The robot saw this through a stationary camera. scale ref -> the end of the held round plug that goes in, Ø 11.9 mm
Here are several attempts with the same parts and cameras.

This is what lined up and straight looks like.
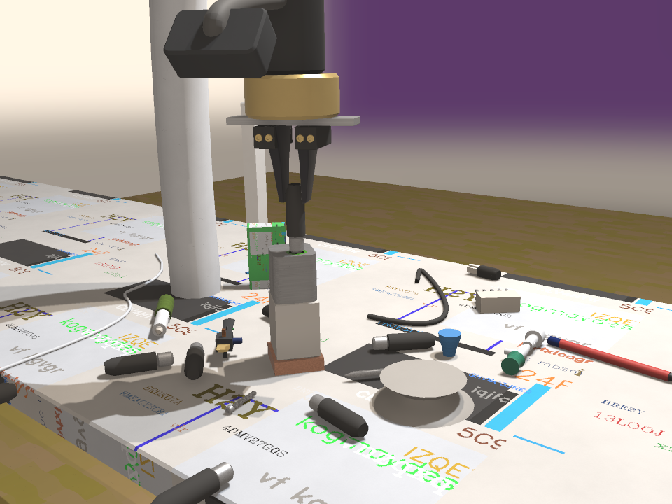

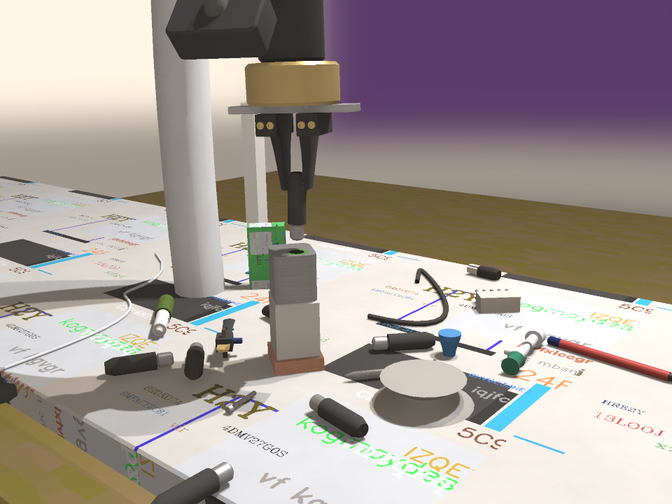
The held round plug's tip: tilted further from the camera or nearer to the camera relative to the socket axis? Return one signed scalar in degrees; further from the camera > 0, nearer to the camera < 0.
+3

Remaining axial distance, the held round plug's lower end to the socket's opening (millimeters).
8.6 mm

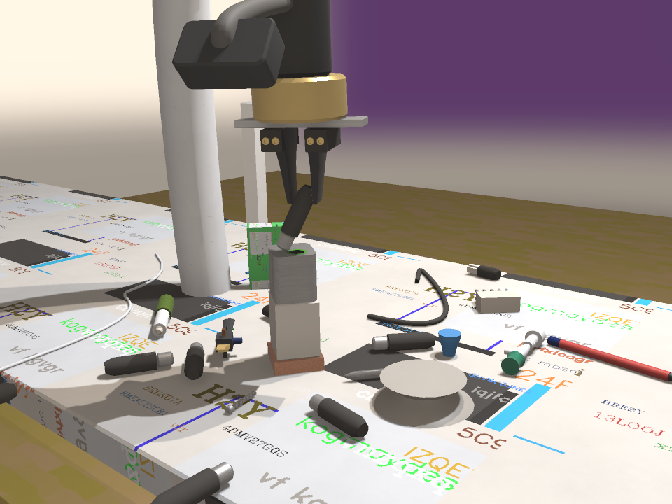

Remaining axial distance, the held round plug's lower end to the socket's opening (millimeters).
2.8 mm

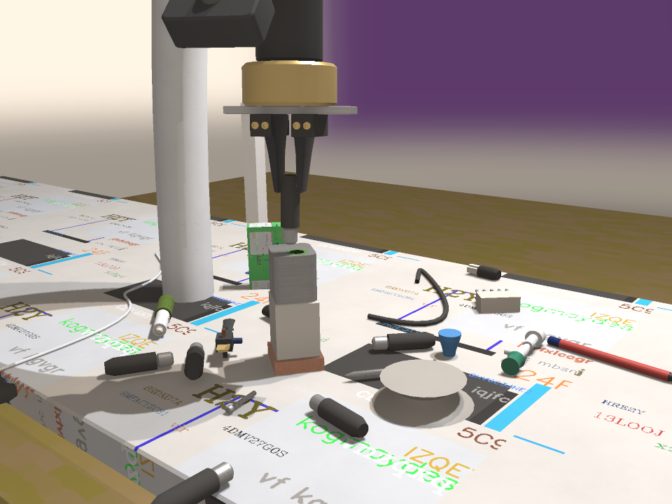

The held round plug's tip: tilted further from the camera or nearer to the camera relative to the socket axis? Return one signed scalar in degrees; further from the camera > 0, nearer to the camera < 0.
0

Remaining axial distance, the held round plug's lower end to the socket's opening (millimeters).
8.0 mm

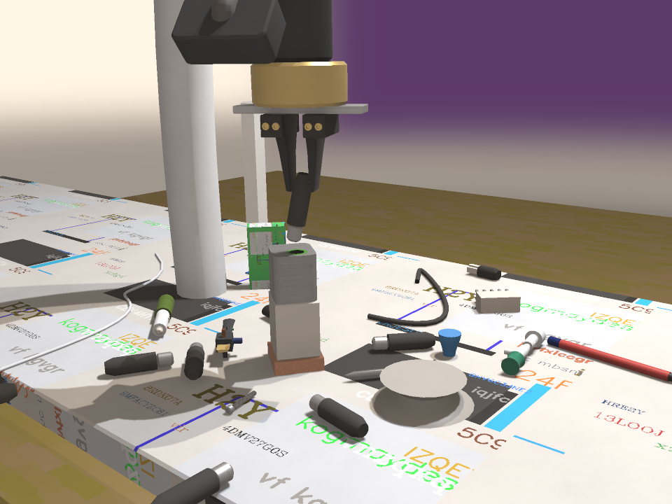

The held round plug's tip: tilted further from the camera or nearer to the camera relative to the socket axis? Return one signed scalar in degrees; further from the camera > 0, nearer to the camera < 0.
+3

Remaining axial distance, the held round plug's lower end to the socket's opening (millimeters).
9.9 mm

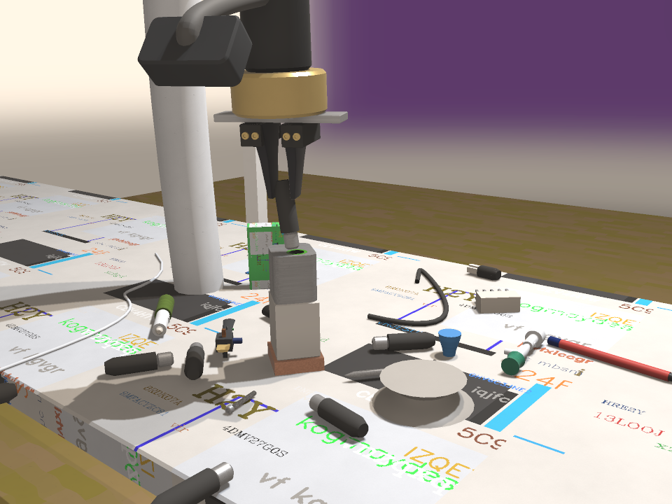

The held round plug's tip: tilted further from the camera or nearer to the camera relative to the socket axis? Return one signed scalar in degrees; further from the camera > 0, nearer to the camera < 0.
-6

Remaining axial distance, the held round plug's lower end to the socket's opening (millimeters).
3.8 mm

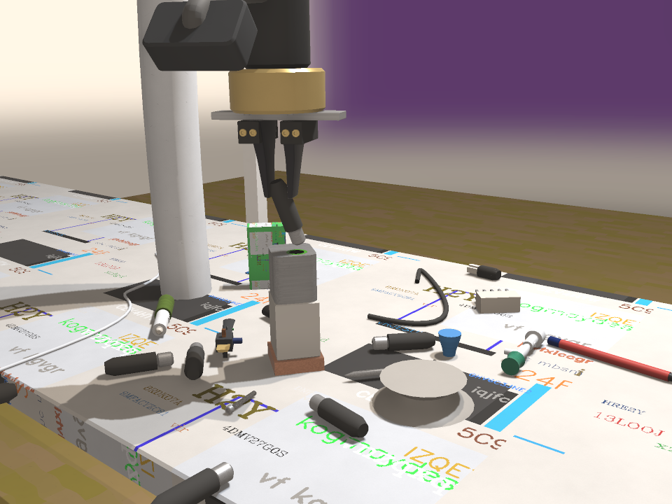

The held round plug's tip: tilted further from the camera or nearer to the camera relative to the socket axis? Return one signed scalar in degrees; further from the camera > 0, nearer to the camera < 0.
+8

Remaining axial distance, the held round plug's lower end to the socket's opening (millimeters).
6.9 mm

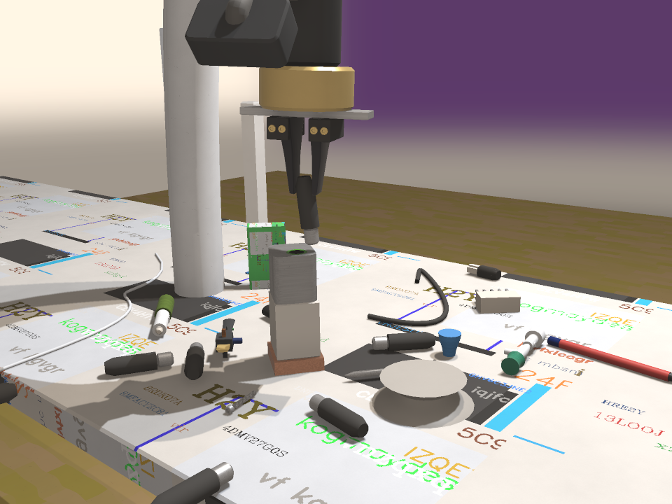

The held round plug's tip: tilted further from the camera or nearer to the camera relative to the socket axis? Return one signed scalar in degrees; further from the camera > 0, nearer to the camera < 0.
-1

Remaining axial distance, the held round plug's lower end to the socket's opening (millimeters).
6.2 mm
